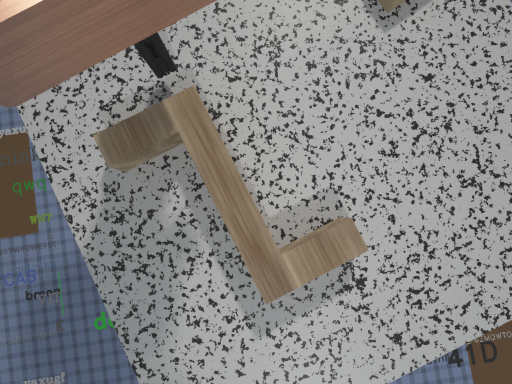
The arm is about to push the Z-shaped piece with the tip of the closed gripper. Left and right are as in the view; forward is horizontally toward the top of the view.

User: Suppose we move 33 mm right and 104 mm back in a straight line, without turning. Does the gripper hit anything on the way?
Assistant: Yes.
